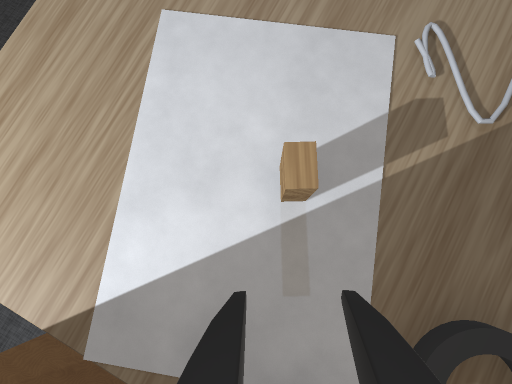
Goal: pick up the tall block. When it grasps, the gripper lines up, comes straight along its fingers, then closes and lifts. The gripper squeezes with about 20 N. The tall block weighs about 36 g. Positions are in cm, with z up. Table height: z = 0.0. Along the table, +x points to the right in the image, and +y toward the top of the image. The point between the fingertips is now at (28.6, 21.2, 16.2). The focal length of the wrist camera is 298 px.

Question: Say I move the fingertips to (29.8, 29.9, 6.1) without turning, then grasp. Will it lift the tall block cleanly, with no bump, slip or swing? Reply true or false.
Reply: true
